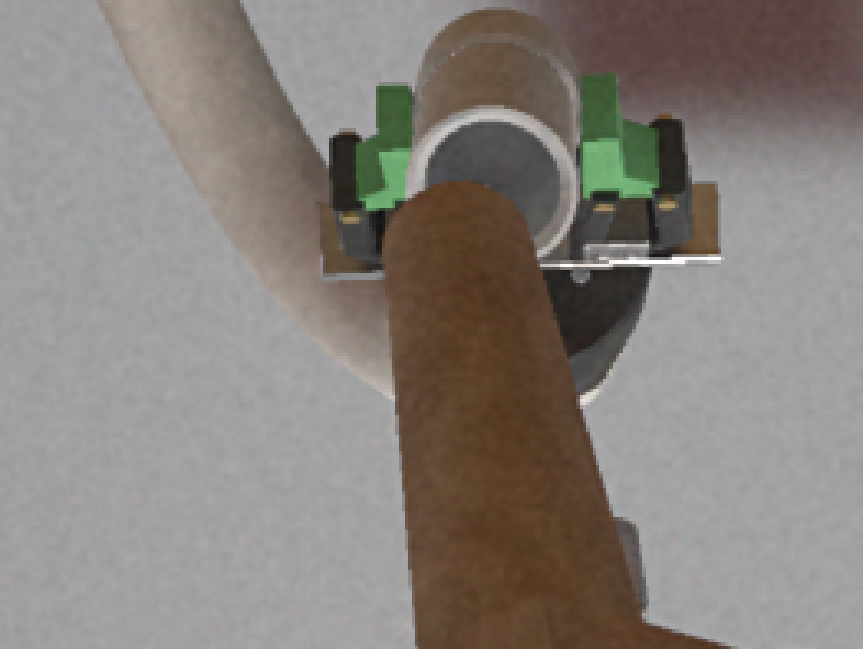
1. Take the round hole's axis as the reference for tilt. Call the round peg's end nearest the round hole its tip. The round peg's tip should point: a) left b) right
b
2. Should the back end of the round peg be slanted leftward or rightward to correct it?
It should be slanted leftward.
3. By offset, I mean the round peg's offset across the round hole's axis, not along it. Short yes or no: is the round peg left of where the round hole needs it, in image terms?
Yes
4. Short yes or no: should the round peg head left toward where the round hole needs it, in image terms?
No
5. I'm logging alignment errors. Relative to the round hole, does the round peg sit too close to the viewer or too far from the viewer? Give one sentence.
It sits too close to the viewer.
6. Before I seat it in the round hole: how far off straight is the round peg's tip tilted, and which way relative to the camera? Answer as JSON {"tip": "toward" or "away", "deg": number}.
{"tip": "away", "deg": 3}
